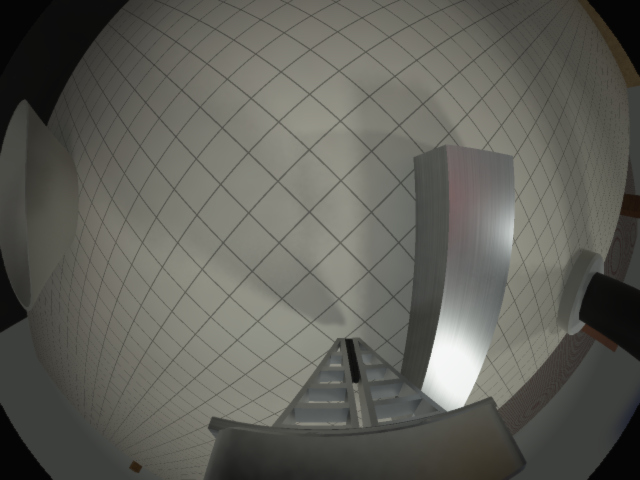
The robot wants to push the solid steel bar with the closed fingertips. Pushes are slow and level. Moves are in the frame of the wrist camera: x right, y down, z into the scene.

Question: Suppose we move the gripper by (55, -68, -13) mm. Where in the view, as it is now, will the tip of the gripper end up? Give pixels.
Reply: (458, 208)

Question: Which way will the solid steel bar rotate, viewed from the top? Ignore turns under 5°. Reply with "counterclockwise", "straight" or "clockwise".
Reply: clockwise
